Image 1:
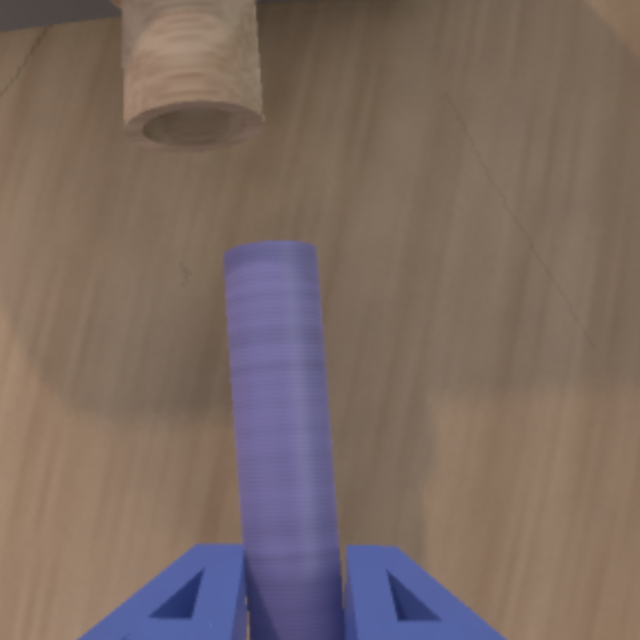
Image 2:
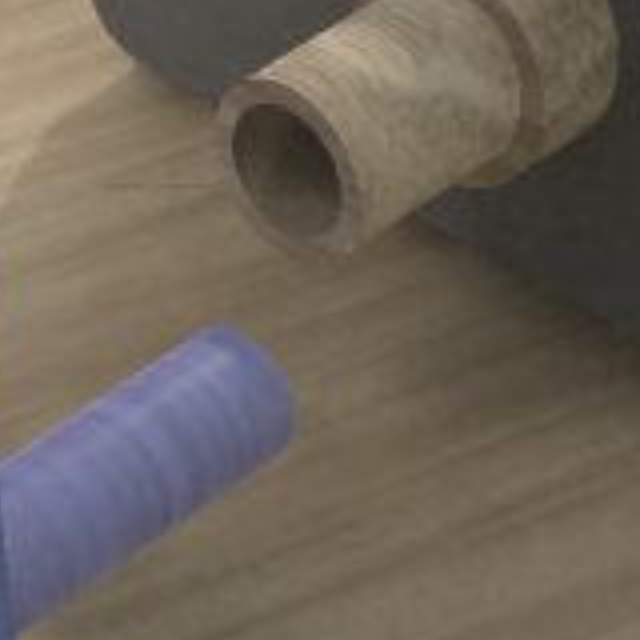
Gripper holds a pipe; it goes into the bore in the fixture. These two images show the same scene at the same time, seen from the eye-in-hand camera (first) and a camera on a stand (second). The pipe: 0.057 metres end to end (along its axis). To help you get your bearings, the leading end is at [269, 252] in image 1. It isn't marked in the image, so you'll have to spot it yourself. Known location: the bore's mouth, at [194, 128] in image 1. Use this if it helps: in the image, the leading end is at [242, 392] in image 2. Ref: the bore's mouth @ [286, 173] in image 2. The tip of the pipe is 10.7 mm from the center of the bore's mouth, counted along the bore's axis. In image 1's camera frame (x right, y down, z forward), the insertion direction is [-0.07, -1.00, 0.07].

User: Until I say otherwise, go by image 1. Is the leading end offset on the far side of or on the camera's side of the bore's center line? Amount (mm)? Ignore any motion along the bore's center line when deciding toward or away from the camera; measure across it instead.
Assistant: 8 mm to the far side
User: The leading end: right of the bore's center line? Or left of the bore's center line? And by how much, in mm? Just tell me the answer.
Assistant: 7 mm right
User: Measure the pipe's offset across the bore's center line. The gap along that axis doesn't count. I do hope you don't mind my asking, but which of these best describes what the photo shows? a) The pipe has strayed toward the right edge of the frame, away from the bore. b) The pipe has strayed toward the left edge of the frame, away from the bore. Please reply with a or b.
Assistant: a
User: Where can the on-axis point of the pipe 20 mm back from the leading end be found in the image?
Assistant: [284, 450]
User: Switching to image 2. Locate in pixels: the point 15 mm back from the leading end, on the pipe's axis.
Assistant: [81, 501]
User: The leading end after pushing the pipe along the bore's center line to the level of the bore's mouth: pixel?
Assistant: [350, 319]
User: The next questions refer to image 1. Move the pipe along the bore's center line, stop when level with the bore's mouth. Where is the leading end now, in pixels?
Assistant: [262, 153]
